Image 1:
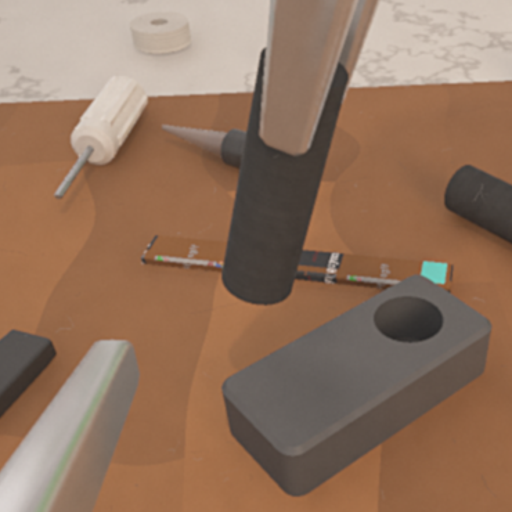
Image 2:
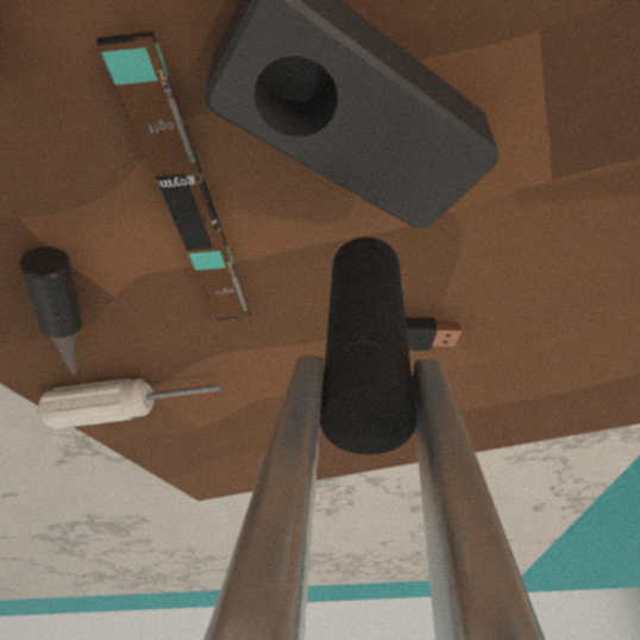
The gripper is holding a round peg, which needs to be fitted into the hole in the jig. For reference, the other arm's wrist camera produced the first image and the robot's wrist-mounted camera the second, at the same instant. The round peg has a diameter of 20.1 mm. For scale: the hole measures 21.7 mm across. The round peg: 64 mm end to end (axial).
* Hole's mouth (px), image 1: (408,318)
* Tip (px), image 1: (257,280)
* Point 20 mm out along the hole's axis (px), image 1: (411,267)
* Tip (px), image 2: (365,267)
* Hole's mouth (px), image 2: (296,99)
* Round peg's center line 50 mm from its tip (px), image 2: (367,379)
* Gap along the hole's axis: 21.3 mm
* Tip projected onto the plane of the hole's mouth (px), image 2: (361,219)
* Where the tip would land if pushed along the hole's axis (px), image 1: (264,336)
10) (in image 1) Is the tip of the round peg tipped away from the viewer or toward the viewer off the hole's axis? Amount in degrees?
Away, 1°
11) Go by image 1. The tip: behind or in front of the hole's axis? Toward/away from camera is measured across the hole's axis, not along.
In front
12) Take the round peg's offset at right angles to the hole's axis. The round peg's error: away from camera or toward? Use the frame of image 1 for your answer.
Toward the camera.
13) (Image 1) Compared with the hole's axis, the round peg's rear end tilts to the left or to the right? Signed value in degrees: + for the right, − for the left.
15
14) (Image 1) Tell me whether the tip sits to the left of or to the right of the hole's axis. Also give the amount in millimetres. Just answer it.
Left, 44.1 mm
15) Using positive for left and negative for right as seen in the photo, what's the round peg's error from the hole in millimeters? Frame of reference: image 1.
+44.1 mm
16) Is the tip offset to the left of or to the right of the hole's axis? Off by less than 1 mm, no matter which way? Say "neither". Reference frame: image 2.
Right
